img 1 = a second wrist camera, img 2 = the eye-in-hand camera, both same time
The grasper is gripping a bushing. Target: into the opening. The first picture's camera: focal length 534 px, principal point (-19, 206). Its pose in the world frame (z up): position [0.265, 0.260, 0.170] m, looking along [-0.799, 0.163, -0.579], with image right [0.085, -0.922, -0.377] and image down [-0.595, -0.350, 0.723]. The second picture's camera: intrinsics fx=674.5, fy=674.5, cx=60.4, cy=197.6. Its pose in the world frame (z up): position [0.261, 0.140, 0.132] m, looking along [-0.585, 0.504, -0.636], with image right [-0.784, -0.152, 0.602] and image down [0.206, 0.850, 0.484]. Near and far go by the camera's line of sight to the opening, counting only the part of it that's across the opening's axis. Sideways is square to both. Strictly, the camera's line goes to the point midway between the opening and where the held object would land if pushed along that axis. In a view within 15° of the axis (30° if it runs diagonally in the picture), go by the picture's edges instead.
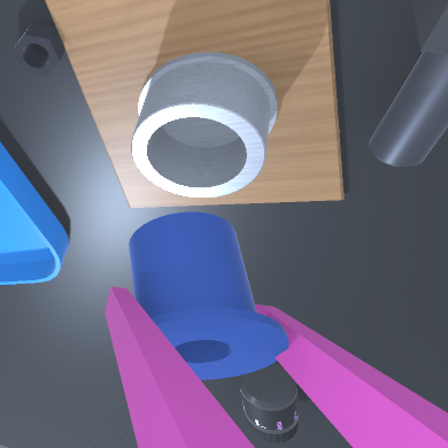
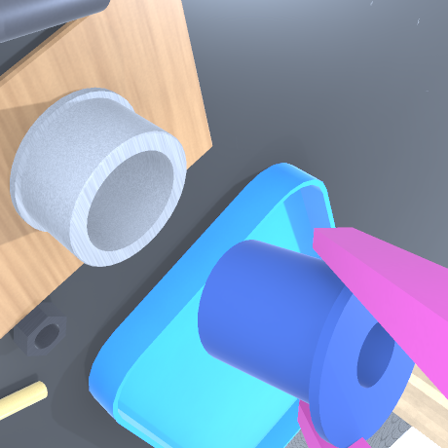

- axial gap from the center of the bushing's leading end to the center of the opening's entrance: 42.6 mm
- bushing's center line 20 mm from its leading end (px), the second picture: (320, 331)
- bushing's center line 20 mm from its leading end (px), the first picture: (193, 307)
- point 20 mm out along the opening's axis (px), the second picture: (185, 241)
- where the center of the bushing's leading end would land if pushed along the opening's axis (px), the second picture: (115, 206)
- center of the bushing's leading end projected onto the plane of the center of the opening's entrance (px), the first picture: (202, 142)
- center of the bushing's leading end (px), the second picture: (239, 300)
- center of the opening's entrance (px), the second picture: (131, 202)

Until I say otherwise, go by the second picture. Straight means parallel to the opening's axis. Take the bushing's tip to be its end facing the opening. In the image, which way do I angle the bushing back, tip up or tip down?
Tip up

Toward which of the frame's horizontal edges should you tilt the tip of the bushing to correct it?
Toward the top edge
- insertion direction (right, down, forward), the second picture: [-0.60, -0.48, 0.64]

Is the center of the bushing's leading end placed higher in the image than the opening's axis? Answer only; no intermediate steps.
no

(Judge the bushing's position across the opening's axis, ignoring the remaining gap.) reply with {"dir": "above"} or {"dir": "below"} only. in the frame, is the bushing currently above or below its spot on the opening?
{"dir": "below"}
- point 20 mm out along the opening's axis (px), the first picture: (185, 197)

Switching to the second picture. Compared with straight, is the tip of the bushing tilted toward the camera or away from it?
The tip is tilted 12° away from the camera.

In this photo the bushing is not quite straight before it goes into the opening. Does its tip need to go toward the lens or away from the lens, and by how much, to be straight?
Toward the lens, 12°

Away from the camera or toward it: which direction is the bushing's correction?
Away from the camera.

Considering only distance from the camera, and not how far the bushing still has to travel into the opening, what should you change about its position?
Move it farther from the camera
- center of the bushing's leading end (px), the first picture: (181, 242)
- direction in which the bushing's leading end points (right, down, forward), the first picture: [0.07, -0.79, 0.61]
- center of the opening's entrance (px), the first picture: (194, 154)

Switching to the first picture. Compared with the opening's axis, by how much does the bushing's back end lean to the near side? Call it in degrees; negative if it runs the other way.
-4
